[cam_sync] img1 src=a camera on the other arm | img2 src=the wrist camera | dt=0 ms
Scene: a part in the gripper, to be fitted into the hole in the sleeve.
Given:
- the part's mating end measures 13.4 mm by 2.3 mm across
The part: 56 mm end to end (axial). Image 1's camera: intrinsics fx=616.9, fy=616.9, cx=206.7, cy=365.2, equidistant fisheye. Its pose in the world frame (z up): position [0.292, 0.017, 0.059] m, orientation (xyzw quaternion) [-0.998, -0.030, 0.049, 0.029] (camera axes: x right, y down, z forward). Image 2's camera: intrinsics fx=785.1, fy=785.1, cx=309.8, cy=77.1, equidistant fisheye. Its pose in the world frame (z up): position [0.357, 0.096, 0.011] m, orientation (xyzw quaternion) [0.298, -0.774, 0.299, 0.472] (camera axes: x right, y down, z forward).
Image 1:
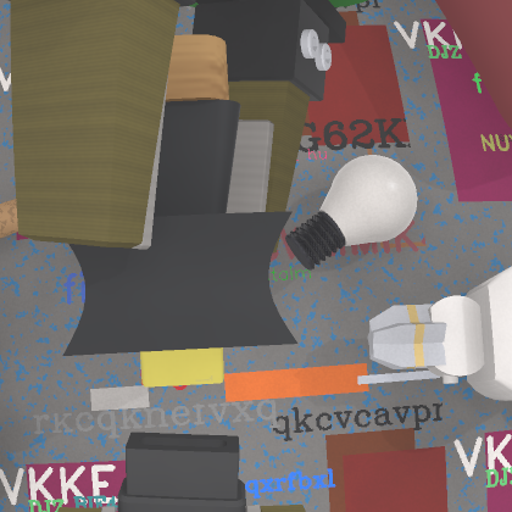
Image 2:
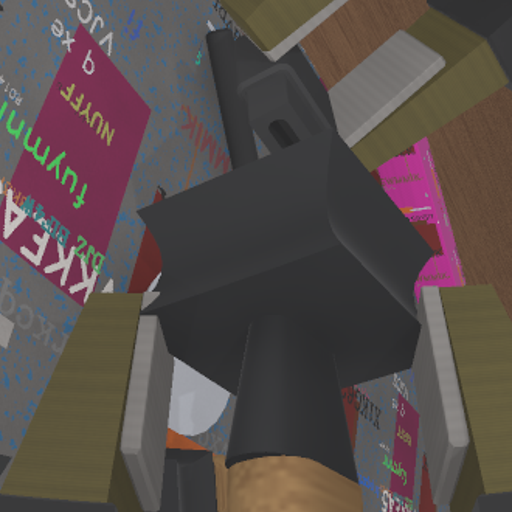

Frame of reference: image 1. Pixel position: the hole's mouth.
[183, 442]
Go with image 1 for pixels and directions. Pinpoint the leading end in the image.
[183, 384]
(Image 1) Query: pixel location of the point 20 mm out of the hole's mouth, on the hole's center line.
[185, 322]
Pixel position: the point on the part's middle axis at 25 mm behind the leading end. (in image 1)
[175, 230]
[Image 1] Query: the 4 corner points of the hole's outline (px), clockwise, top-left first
[141, 436], [226, 439], [226, 447], [138, 444]
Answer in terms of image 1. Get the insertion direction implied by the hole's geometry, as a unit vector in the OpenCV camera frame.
[-0.03, 0.96, 0.27]
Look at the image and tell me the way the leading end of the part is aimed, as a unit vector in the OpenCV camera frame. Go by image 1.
[0.05, 0.99, 0.13]
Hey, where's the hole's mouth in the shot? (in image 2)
[295, 151]
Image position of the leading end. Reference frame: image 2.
[290, 196]
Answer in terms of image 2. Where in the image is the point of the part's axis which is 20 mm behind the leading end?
[292, 308]
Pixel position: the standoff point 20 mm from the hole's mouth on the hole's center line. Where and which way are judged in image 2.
[310, 239]
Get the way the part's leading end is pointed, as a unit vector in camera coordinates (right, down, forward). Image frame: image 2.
[-0.03, -0.66, 0.75]
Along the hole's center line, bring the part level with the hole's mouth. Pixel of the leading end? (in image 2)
[284, 158]
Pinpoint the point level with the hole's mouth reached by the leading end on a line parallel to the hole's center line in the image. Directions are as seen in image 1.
[182, 436]
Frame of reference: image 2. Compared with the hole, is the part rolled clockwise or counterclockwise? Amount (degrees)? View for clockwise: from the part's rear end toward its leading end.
3 degrees counterclockwise
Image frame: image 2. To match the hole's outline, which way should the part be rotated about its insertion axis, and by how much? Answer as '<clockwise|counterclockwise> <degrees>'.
clockwise 3
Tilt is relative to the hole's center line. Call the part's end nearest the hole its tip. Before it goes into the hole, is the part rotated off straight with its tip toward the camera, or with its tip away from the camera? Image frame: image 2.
It's rotated with its tip toward the camera.
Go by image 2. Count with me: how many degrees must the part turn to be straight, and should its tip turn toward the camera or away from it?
7 degrees, away from the camera.
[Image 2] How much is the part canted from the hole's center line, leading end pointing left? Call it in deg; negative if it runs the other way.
-6
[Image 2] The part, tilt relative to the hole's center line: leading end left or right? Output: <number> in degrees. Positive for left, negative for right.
-6
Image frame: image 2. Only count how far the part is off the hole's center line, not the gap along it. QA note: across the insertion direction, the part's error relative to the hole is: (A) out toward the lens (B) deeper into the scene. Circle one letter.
B
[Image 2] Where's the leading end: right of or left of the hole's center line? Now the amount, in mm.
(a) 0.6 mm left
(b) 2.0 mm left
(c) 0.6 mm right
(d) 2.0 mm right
b
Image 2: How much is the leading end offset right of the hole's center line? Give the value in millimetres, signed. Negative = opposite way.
-2.0
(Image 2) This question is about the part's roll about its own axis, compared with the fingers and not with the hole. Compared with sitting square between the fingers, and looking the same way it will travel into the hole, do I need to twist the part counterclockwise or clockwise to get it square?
clockwise
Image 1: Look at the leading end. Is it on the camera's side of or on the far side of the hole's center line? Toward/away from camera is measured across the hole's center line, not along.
Far side
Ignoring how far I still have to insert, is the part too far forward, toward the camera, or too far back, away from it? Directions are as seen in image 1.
It's too far back.
